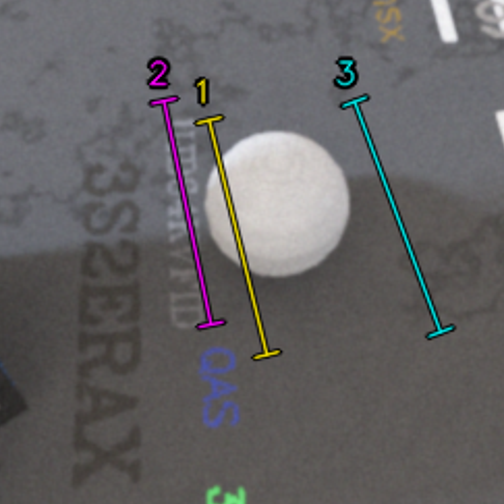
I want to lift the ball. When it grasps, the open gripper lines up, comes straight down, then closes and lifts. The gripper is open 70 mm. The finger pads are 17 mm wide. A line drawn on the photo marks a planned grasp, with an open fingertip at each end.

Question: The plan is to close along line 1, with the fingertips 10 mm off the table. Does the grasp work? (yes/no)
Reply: yes
